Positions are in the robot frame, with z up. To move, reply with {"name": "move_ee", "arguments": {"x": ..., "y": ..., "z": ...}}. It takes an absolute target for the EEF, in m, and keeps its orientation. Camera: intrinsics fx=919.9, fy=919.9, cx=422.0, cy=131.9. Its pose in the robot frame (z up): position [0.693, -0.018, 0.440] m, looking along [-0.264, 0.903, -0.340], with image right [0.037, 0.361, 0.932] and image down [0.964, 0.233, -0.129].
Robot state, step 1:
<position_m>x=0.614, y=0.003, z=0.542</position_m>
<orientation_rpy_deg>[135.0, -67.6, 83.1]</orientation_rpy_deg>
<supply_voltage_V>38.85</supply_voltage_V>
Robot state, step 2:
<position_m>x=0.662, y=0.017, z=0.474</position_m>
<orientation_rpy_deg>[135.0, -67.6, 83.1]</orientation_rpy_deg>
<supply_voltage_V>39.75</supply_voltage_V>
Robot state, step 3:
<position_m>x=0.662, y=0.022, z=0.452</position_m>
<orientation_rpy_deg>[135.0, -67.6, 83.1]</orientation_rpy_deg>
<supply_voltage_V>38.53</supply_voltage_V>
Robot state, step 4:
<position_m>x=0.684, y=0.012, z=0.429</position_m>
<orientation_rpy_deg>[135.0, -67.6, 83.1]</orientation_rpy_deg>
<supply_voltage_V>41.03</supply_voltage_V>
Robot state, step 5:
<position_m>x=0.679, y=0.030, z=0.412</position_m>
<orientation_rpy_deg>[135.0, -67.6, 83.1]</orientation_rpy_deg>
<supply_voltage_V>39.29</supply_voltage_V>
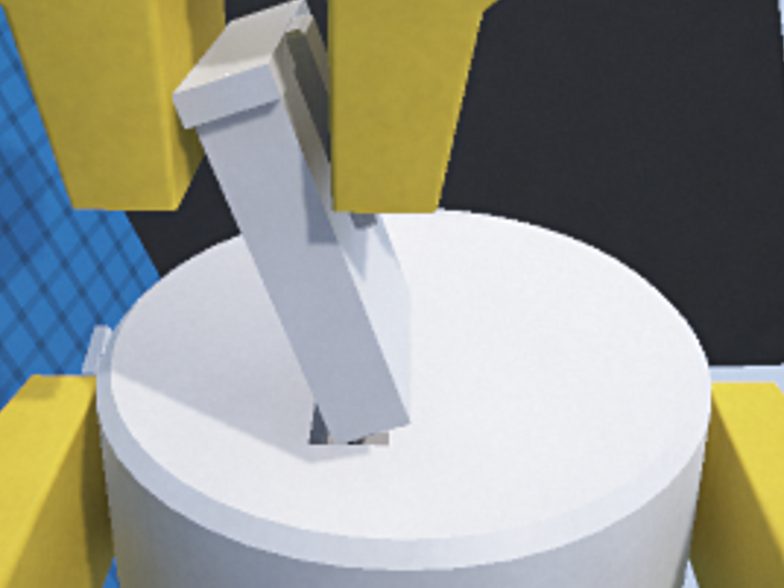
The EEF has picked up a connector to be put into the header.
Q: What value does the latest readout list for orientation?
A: [135.0, -67.6, 83.1]

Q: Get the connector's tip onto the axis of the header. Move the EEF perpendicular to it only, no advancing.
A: {"name": "move_ee", "arguments": {"x": 0.677, "y": 0.032, "z": 0.409}}

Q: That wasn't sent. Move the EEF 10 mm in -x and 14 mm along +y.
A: {"name": "move_ee", "arguments": {"x": 0.669, "y": 0.044, "z": 0.412}}
